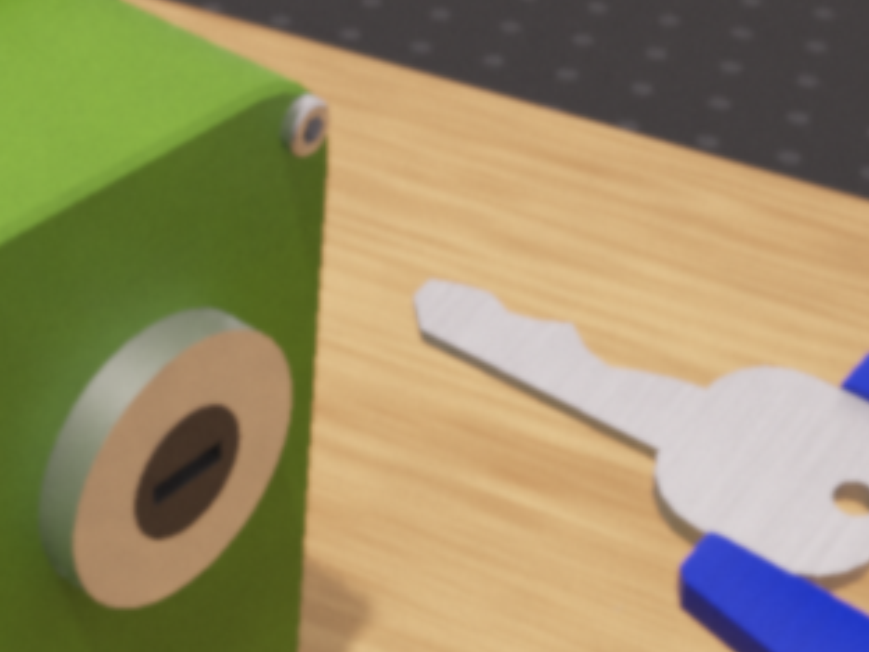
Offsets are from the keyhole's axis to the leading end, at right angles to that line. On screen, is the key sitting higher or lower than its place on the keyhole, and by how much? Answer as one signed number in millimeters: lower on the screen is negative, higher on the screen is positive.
+26 mm
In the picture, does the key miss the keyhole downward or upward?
It misses upward in the picture.
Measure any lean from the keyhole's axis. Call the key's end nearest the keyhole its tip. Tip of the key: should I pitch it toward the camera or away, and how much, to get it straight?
Away, 4°
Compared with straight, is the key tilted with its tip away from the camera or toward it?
It's tilted with its tip toward the camera.
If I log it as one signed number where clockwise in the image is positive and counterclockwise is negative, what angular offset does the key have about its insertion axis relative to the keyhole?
-11°
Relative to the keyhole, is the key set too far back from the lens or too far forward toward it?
Too far back from the lens, 10 mm.
